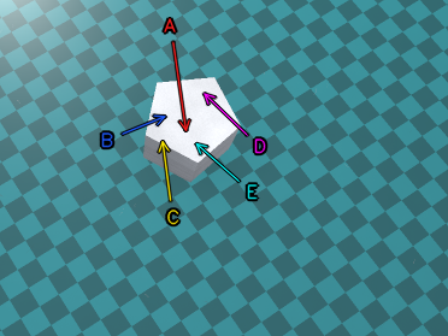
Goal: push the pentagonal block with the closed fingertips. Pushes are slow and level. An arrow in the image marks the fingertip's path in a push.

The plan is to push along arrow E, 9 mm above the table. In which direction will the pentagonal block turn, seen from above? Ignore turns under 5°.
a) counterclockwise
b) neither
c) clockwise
b
